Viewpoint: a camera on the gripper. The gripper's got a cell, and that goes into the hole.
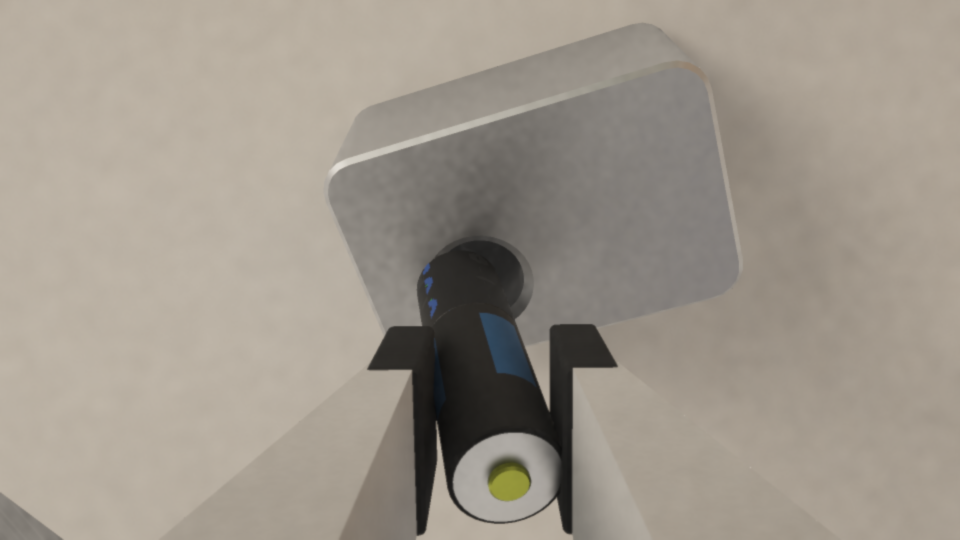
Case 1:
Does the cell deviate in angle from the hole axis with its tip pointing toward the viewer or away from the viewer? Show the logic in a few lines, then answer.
If it were straight, the cell would be seen about 29° from end-on
It's seen about 27° from end-on
Its back end leans 29 - 27 = 2° toward the viewer, so its tip points away from the viewer
Answer: away

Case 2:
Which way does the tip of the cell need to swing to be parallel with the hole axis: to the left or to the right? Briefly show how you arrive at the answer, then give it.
Tip at (458, 287)
50 mm back along its center line: (508, 478)
If it were straight, that would be at (445, 495)
The difference has a component of 62.6 px to the right
At about 8.62 px/mm, that's 62.6 / 8.62 = 7.3 mm
Its back end leans asin(7.3 / 50) = 8° that way, so its tip points to the left
Answer: right
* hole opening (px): (479, 284)
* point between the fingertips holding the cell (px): (492, 395)
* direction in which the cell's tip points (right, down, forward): [-0.14, -0.42, 0.90]
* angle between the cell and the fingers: 18 degrees
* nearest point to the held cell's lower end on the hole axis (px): (479, 287)
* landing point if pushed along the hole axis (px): (458, 284)
